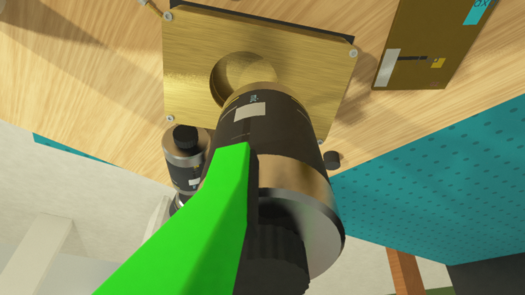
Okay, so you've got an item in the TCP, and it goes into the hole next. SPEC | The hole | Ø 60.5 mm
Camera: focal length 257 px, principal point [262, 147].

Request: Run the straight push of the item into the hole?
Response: No. Shift the item 18 mm to the left and 2 mm away from the viewer. Then push it straight in.

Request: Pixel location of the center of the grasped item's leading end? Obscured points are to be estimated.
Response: [264, 122]

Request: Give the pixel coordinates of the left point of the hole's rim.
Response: [209, 83]

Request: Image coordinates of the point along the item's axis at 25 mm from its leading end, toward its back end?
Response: [264, 143]

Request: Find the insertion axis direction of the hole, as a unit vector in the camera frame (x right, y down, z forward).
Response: [0.00, -0.57, 0.82]

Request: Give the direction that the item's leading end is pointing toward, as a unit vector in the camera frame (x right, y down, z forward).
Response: [0.01, -0.57, 0.82]

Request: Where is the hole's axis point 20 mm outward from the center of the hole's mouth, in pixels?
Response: [242, 95]

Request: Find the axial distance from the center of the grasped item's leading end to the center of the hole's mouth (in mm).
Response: 65

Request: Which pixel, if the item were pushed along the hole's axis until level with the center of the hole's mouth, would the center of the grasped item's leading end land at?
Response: [263, 86]
